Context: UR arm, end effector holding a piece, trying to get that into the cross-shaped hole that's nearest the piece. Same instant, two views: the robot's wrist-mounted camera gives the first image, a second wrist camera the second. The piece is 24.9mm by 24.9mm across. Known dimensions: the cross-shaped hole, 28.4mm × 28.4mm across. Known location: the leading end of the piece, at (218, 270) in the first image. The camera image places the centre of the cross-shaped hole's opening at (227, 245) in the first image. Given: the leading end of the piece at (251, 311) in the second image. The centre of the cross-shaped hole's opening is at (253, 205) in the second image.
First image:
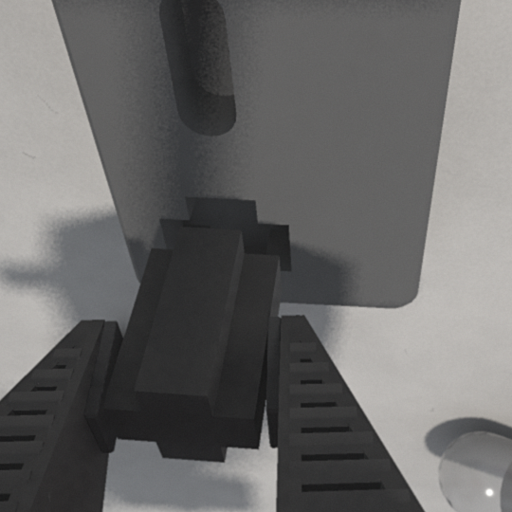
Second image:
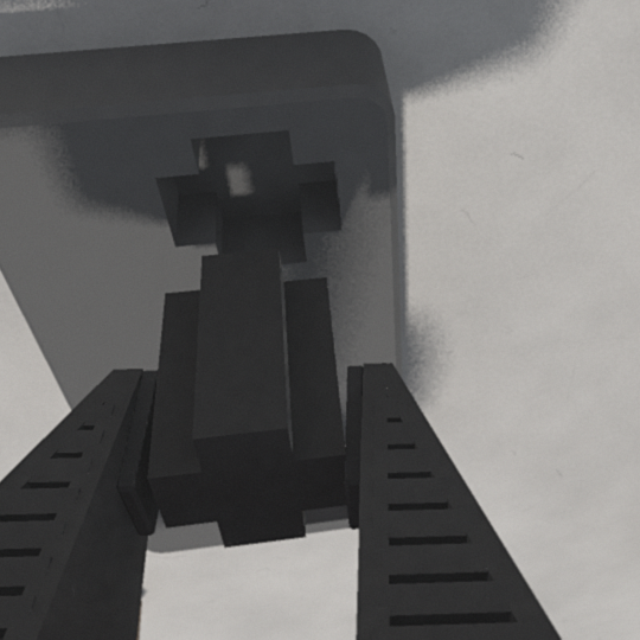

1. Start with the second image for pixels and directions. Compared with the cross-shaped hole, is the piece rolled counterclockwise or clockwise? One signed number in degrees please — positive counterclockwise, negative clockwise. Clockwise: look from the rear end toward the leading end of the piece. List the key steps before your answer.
Across its leading end, its midline runs from (172, 319) to (329, 303)
Matched to the cross-shaped hole, that would run from (172, 320) to (329, 302)
So it's rolled about 1° clockwise
Answer: -1

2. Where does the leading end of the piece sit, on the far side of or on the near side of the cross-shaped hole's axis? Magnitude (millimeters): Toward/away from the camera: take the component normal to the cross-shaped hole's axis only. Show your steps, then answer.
The second image: leading end at (251, 311), cross-shaped hole at (253, 205)
The first image: leading end at (218, 270), cross-shaped hole at (227, 245)
Let g be the gap along the axis, d the offset away from the second image's camera, and s the offset to the right in the second image
s ≈ -0.7 mm
In the second image it looks 16.9 mm out along the axis: 0.64 g + 0.76 d = 16.9
In the first image it looks 5.2 mm out along the axis: 0.73 g - 0.67 d + 0.1 s = 5.2
Solving: g = 15.6 mm, d = 9.1 mm
Answer: far side, 9.1 mm

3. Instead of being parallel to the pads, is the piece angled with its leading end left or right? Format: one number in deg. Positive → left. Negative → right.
6

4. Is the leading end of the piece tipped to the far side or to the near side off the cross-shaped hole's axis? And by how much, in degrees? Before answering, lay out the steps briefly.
Leading end at (251, 311)
30 mm back along its center line: (253, 465)
If it were straight, that would be at (255, 472)
The difference has a component of 7.3 px to the near side
At about 4.06 px/mm, that's 7.3 / 4.06 = 1.8 mm
Its rear end leans asin(1.8 / 30) = 3° that way, so its leading end points to the far side
Answer: far side, 3°
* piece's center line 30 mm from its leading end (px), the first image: (188, 406)
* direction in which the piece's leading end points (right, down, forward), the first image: [0.08, -0.77, 0.63]
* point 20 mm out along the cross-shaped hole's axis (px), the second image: (255, 292)
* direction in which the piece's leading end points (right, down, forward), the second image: [-0.15, -0.68, 0.72]
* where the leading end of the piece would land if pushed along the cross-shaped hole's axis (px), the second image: (250, 245)
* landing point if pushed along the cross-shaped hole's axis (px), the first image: (231, 217)

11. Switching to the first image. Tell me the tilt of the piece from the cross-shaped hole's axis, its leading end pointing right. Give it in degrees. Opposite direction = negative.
-1

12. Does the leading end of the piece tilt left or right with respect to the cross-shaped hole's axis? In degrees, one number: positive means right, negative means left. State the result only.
-1
